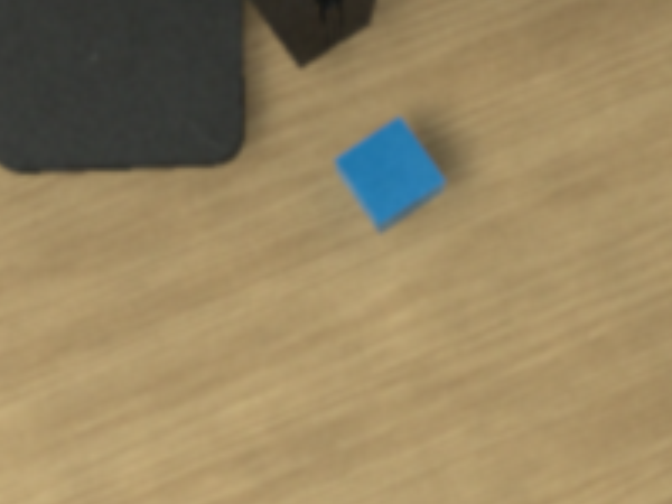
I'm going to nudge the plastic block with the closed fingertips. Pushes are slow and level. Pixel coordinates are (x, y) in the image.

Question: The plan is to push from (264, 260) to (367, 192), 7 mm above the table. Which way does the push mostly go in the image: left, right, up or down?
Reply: right

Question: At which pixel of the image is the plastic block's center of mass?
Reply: (389, 176)

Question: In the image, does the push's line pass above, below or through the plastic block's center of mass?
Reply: Through it

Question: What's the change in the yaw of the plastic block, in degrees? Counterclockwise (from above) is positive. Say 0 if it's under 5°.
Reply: 0
